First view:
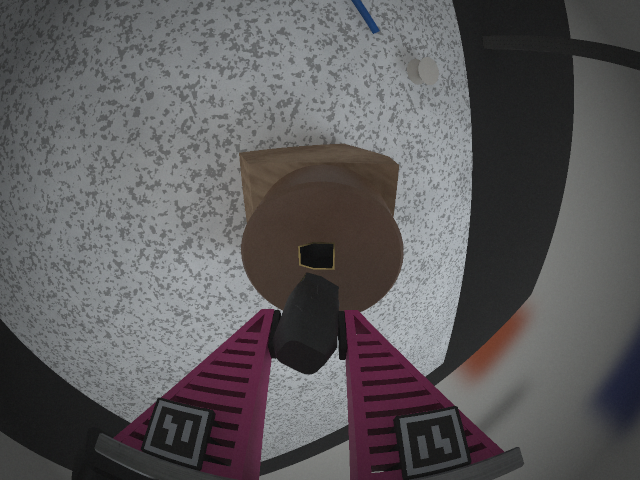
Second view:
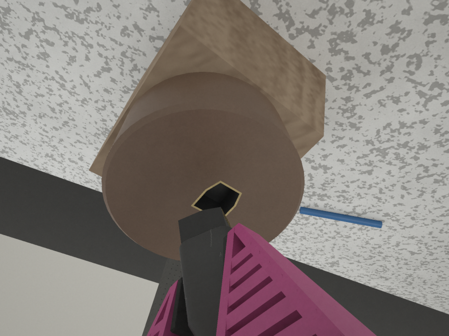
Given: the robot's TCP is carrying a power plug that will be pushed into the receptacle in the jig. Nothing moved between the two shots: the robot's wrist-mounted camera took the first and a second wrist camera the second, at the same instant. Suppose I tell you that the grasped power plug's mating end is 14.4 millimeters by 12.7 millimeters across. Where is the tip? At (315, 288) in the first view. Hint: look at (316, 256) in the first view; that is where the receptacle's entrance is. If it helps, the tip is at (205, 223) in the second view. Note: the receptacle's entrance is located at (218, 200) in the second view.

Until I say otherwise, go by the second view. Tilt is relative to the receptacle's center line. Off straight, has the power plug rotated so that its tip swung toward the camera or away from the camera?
Toward the camera

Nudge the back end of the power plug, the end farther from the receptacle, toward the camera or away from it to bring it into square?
Toward the camera

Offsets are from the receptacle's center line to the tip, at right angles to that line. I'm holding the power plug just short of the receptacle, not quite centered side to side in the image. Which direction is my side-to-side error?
Leftward.

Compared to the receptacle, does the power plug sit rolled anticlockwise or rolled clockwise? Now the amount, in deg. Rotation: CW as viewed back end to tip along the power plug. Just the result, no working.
clockwise, 32.0 degrees

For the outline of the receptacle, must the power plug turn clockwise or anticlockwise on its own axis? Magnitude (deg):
anticlockwise, 32.0 degrees

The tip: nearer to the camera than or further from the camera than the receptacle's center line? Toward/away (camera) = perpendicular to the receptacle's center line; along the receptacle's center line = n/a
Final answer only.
nearer

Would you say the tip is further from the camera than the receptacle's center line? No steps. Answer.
no

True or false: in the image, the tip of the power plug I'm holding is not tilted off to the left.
False

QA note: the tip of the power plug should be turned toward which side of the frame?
Right
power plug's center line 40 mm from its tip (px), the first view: (301, 358)
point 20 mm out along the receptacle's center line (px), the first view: (314, 283)
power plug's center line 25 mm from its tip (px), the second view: (220, 288)
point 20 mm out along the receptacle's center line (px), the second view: (220, 239)
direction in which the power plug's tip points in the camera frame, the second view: [-0.21, -0.58, 0.79]
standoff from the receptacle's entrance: 15.6 mm
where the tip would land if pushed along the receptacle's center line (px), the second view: (205, 194)
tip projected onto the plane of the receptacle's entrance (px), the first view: (317, 267)
